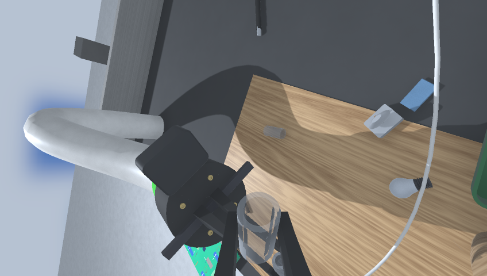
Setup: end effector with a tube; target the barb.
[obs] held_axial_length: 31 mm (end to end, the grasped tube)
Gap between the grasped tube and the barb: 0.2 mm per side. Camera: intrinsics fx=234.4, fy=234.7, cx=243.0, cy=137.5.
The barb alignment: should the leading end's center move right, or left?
Right
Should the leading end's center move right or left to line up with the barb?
Right
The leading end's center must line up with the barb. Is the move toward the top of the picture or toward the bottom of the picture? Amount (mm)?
0 mm
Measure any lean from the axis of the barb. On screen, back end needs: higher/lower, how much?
Lower, 2°
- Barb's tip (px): (280, 260)
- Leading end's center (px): (256, 245)
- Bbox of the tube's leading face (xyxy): [239, 228, 273, 264]
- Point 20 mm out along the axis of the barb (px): (269, 247)
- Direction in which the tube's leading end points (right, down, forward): [0.01, 0.71, 0.70]
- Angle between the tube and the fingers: 59°
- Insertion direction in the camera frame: [0.34, 0.65, 0.68]
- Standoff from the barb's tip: 25 mm
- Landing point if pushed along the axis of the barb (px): (271, 261)
